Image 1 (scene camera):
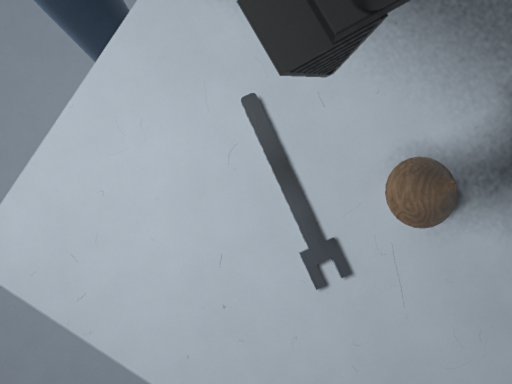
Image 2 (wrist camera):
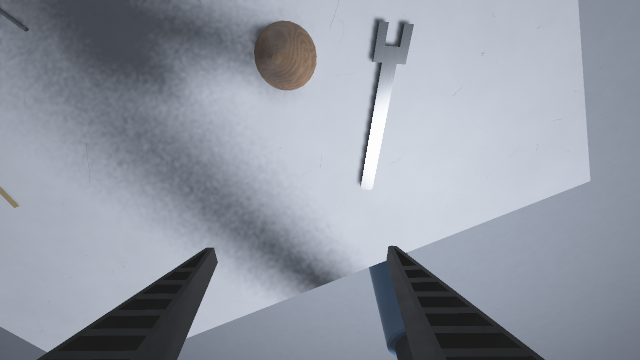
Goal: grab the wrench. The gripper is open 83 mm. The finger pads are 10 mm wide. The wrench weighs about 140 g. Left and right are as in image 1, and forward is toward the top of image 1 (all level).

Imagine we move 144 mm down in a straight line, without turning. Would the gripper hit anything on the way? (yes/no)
no
